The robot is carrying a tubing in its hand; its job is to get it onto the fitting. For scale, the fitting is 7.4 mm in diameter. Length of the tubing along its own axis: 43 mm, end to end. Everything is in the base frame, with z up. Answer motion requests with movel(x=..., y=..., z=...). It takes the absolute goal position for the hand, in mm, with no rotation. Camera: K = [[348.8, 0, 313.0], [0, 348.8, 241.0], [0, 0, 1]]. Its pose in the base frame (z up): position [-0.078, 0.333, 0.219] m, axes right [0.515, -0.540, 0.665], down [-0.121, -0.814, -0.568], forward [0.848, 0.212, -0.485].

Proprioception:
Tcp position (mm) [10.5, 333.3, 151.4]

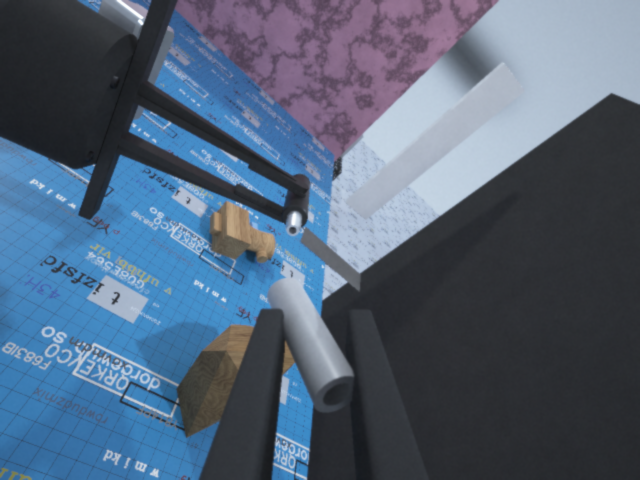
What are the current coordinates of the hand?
[10.5, 333.3, 151.4]
